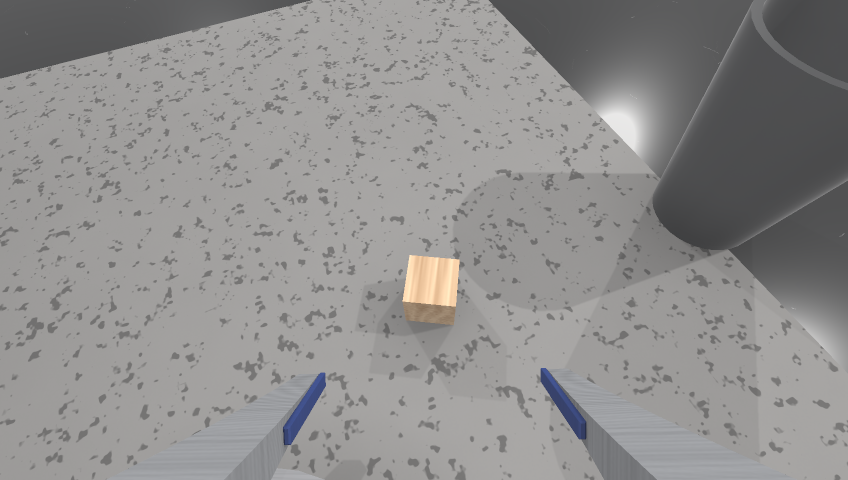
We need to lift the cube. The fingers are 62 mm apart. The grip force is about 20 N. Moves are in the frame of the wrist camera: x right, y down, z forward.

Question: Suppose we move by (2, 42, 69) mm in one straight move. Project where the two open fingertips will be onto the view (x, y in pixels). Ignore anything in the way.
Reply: (365, 419) and (501, 417)

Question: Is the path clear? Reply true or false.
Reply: false
